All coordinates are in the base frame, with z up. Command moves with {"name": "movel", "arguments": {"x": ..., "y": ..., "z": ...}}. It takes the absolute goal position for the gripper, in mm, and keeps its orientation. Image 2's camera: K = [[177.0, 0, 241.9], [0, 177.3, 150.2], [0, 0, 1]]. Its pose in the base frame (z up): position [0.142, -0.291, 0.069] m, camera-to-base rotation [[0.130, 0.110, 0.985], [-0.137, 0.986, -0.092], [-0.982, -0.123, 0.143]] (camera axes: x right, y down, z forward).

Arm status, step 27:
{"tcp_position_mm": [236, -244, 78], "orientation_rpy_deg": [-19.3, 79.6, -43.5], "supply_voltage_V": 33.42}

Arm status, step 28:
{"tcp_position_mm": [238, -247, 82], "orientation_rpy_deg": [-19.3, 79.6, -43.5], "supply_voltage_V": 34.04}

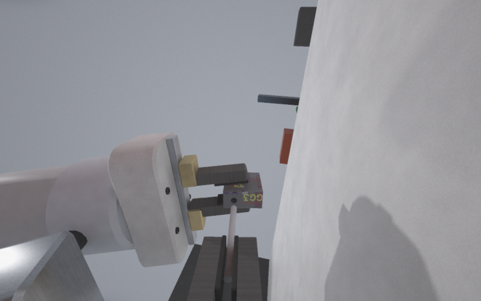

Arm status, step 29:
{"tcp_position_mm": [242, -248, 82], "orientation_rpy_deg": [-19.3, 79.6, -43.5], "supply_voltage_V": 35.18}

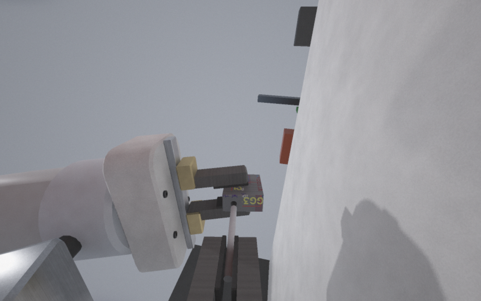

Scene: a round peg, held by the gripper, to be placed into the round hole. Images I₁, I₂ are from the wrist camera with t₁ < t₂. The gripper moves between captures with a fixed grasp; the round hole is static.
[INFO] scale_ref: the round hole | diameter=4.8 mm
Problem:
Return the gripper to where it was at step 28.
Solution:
{"name": "movel", "arguments": {"x": 238, "y": -247, "z": 82}}
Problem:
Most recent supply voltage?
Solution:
35.18 V
